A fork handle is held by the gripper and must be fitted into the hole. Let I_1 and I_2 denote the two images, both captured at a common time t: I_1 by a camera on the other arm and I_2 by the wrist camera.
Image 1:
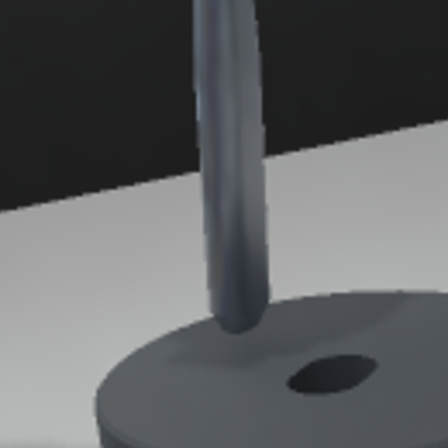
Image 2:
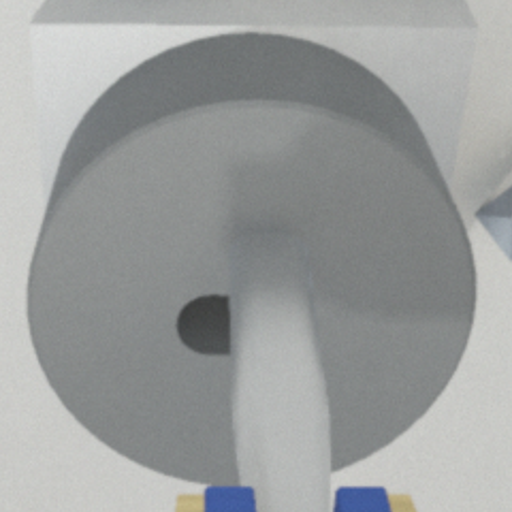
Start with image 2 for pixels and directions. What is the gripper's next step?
Swing the fork handle's back end 5° toward the viewer, pivoting on its leading end. Shift the fork handle 8.0 mm to the left and 19.1 mm away from the viewer. Then push it straight in.
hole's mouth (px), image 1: (332, 374)
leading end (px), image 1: (241, 325)
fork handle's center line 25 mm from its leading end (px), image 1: (233, 184)
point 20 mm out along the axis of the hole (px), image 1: (319, 258)
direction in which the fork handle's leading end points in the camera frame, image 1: [-0.01, 0.90, 0.43]
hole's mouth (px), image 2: (226, 325)
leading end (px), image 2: (267, 241)
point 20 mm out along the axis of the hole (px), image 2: (228, 389)
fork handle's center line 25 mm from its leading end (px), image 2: (274, 332)
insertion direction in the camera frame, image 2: [0.03, -0.59, 0.81]
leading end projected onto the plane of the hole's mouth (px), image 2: (266, 227)
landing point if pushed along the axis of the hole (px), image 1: (244, 354)

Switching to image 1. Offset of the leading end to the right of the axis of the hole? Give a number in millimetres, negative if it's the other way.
-14.3

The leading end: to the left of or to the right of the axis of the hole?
left
